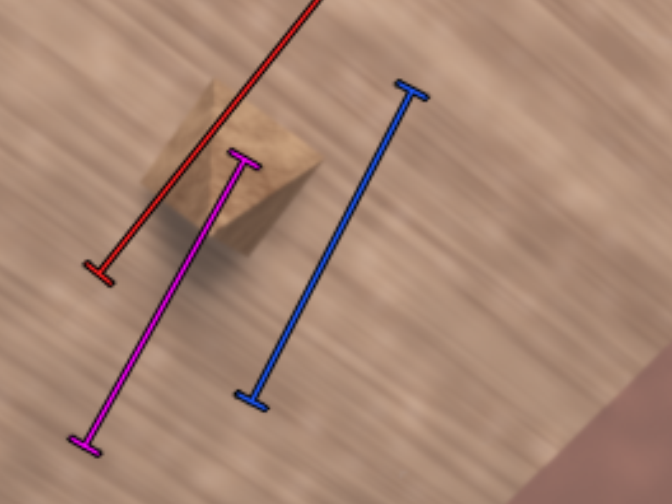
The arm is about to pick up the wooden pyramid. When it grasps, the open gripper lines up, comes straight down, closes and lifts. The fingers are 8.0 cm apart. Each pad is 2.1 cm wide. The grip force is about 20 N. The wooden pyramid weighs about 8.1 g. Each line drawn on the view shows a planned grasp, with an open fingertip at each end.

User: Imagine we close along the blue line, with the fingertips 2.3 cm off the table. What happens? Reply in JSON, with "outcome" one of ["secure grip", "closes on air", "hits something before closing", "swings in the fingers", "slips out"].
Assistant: {"outcome": "closes on air"}
